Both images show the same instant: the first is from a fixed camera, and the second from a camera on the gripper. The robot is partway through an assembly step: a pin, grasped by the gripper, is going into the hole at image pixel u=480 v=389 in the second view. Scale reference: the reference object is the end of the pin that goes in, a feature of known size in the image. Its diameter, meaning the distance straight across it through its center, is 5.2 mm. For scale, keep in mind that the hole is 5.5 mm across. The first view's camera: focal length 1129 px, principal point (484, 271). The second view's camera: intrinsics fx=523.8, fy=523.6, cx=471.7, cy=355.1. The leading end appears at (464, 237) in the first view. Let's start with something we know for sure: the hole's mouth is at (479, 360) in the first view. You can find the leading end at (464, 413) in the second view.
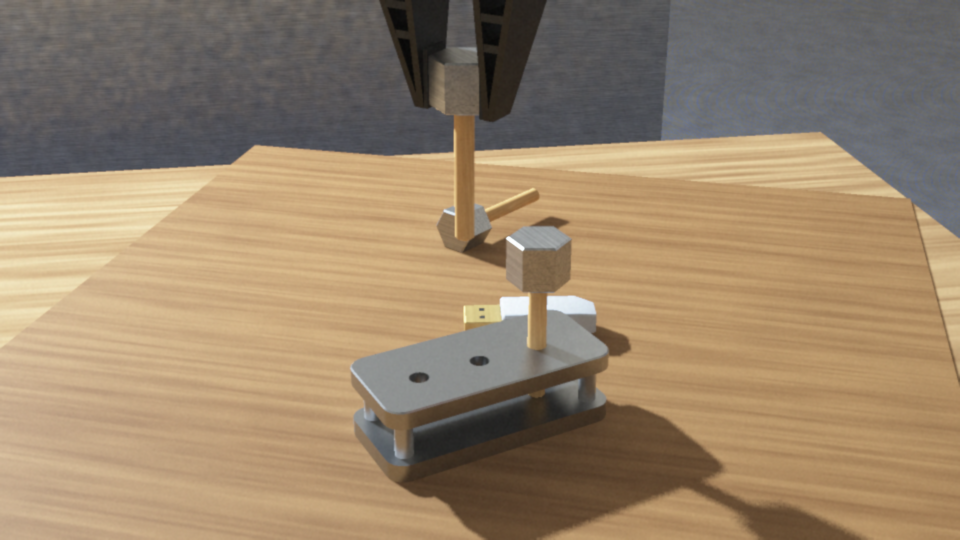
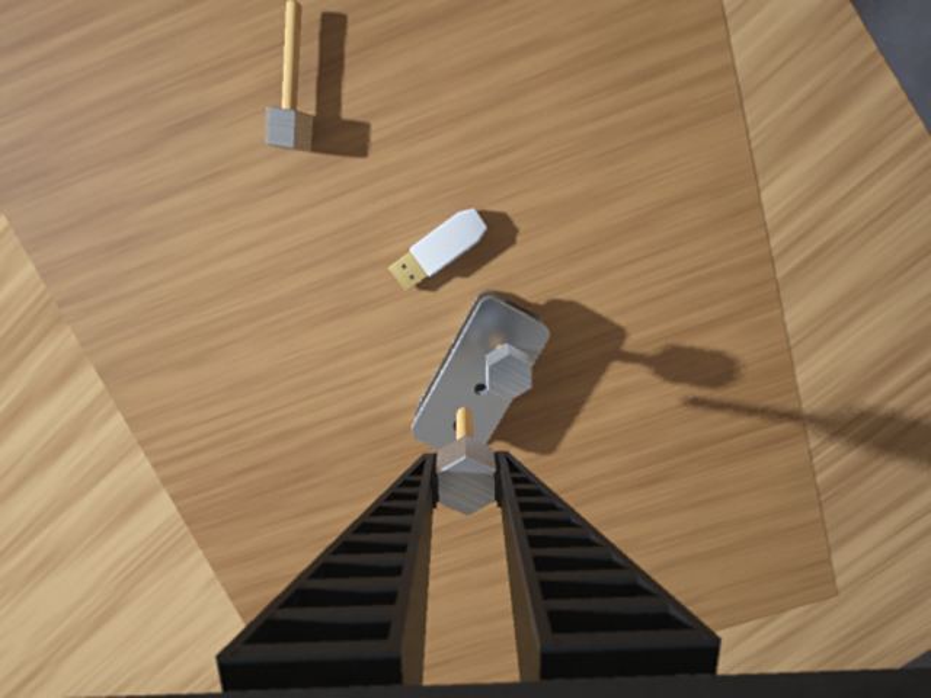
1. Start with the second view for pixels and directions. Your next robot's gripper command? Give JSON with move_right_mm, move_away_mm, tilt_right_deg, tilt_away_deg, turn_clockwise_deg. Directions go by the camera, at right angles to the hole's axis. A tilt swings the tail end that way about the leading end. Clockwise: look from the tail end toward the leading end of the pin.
{"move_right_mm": 6.4, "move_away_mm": 3.6, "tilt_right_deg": 0, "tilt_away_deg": 0, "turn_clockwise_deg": 0}
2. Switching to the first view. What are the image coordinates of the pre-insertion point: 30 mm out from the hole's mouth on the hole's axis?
(478, 261)
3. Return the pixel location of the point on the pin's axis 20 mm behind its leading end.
(464, 166)
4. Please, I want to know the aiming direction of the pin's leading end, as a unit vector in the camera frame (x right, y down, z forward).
[0.00, 0.90, 0.44]
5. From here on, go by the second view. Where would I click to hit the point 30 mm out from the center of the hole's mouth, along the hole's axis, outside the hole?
(483, 417)
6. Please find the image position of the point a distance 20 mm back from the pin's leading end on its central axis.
(465, 438)
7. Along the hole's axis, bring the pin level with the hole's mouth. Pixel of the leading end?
(464, 381)
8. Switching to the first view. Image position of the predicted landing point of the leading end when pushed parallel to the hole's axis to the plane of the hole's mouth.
(466, 349)
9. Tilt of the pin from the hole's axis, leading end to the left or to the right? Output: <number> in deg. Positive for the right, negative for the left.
0
